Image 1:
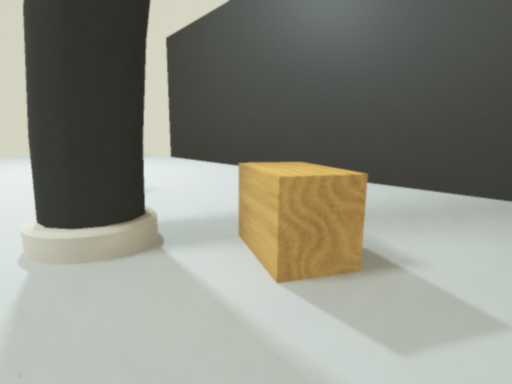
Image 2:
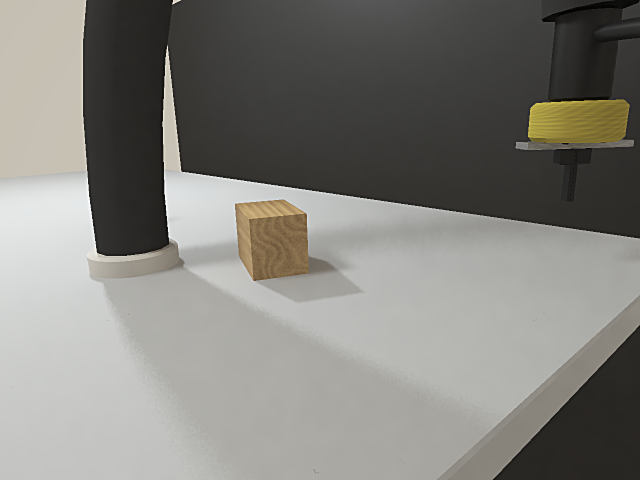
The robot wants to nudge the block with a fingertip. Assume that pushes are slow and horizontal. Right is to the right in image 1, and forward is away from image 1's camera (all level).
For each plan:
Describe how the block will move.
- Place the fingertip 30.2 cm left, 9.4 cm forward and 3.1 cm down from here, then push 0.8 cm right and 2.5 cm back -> It slides along with almost no turn.
